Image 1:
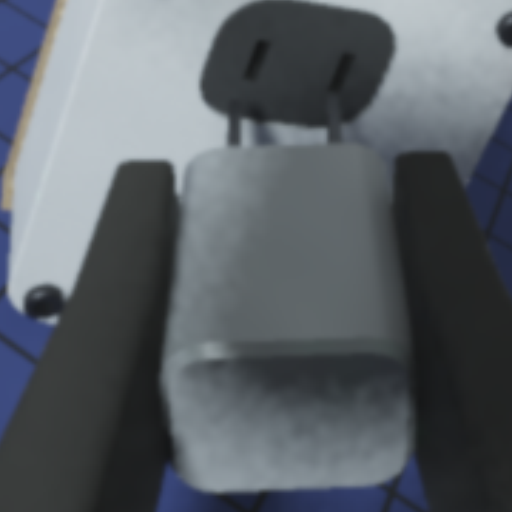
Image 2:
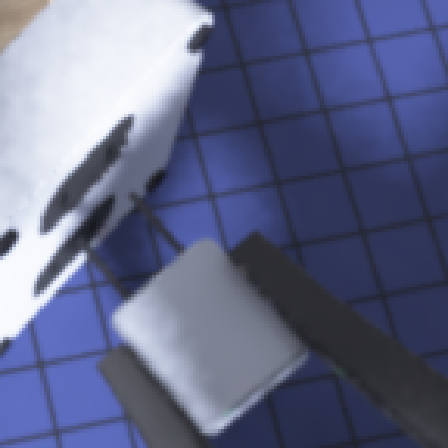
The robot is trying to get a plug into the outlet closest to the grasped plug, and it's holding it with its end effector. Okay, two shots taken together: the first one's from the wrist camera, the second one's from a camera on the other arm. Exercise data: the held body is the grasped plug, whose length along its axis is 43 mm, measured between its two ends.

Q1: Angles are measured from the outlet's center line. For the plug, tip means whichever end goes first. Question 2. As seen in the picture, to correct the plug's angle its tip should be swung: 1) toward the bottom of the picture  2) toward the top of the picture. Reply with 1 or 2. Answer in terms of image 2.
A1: 1
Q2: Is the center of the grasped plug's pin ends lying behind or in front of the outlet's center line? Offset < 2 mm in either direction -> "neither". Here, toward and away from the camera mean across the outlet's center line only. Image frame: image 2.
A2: neither
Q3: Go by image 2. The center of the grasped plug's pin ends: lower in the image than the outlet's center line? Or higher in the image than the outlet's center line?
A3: Lower
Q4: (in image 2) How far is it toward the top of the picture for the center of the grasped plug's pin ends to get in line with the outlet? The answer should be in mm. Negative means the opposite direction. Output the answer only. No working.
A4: 4
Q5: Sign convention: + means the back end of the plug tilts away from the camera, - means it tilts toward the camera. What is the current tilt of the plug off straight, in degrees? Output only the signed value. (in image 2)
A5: -4
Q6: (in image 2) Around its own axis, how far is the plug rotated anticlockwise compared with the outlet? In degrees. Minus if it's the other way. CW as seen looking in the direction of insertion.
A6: 20
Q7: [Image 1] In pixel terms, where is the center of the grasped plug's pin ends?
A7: (283, 115)
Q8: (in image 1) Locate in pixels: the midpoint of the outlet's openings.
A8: (299, 66)
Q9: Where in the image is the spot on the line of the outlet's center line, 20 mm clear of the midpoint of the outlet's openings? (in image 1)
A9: (334, 173)
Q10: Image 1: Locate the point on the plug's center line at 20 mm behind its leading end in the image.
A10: (286, 232)
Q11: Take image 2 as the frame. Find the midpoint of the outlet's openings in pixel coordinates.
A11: (86, 176)
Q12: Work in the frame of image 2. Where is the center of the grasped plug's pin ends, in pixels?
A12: (106, 218)
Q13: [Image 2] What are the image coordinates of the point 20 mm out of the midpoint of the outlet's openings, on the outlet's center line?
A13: (170, 242)
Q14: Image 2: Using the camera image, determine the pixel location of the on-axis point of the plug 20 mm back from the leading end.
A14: (175, 298)
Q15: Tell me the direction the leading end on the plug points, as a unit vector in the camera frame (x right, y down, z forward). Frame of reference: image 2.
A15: [-0.62, -0.77, 0.19]
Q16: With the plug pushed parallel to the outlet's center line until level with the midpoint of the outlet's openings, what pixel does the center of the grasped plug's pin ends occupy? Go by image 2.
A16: (74, 193)
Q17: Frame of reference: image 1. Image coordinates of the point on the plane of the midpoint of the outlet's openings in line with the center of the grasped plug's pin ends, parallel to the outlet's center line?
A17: (273, 77)
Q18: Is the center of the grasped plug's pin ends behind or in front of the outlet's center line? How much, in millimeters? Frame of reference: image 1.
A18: 0 mm
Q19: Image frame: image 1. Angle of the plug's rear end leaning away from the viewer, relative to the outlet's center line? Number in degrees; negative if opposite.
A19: -5
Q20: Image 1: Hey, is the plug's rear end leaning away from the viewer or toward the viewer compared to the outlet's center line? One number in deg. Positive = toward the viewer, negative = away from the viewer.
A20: 5
